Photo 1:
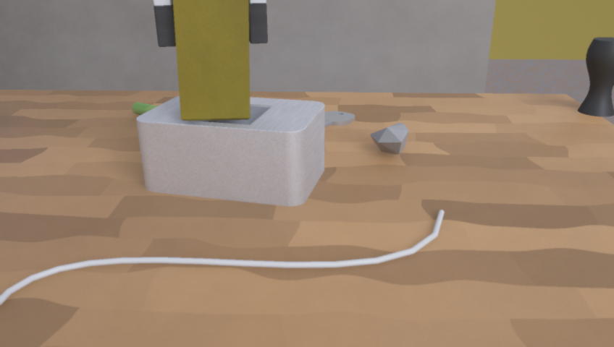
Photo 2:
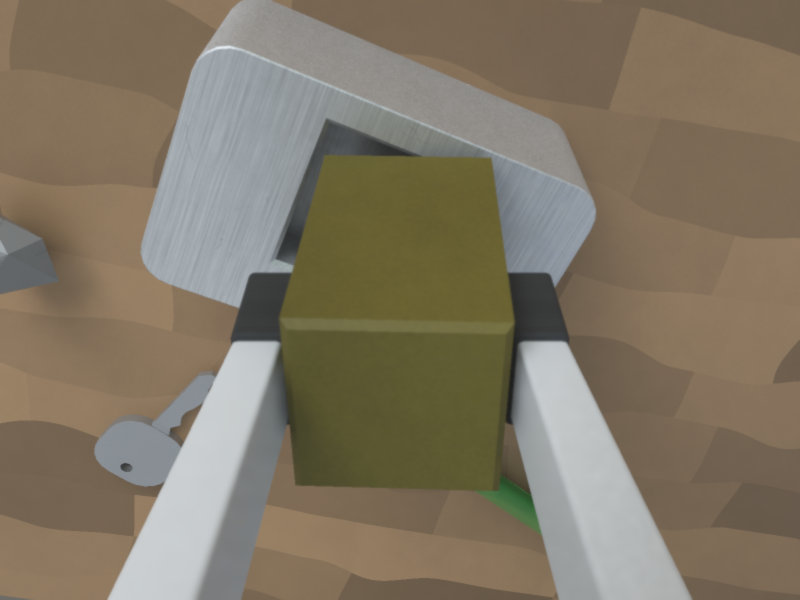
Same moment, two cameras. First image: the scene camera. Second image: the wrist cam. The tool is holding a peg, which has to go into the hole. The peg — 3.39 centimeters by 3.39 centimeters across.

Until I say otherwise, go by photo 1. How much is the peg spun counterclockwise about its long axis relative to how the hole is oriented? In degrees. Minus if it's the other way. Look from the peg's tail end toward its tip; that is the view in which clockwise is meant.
23.0

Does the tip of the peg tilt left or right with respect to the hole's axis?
left

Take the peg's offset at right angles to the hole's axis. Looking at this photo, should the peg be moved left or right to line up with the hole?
It should be moved right.

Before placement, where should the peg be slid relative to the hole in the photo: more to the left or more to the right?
It should be slid more to the right.
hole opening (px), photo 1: (229,112)
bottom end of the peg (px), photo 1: (216,111)
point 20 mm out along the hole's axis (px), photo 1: (226,74)
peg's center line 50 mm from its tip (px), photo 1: (212,12)
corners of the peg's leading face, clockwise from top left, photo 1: (187,104), (245,103), (247,119), (183,120)
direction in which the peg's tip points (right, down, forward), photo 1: [-0.03, 0.92, 0.38]
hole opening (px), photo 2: (376,224)
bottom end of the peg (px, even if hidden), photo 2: (407,227)
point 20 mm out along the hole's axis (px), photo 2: (374,272)
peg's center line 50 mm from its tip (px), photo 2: (399,370)
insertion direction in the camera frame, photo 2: [0.00, -0.55, 0.84]
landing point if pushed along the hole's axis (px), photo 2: (407,225)
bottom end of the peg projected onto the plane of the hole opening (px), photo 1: (216,112)
